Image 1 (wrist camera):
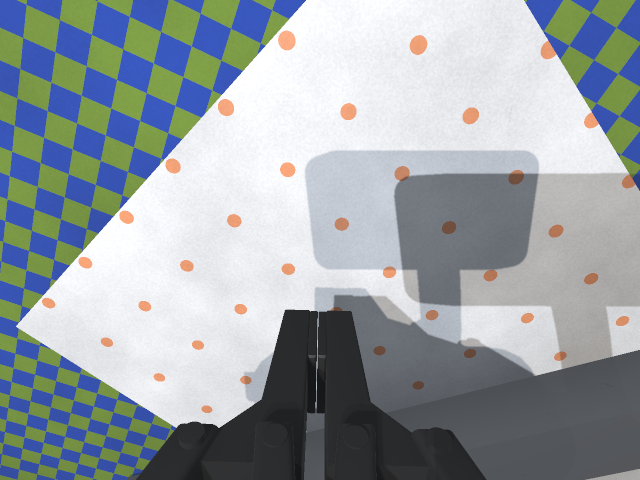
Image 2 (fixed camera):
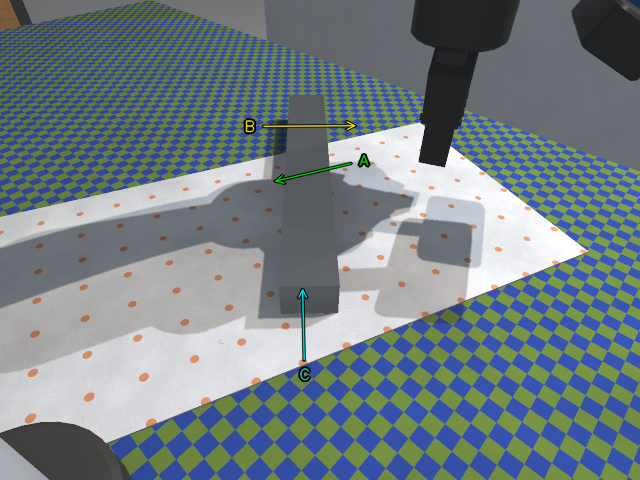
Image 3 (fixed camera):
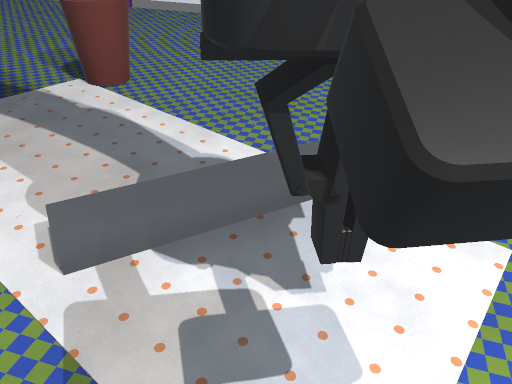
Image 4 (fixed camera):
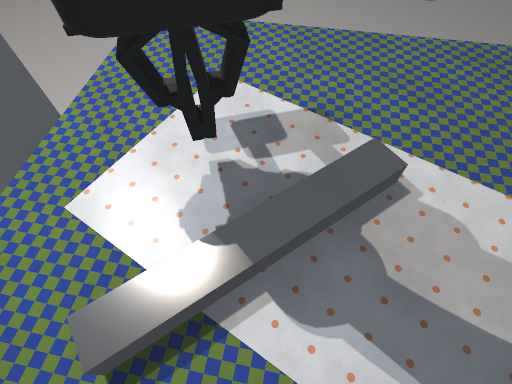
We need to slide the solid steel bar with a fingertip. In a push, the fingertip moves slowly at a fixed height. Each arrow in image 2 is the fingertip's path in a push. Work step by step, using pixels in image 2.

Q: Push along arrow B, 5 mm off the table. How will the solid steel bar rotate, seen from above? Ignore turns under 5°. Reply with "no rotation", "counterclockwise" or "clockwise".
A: Center of mass: (307, 177)
Path: (263, 126) to (354, 125)
Looking along the push, its line passes 101 mm left of the center of mass.
Pushing on the left turns it clockwise.
Answer: clockwise
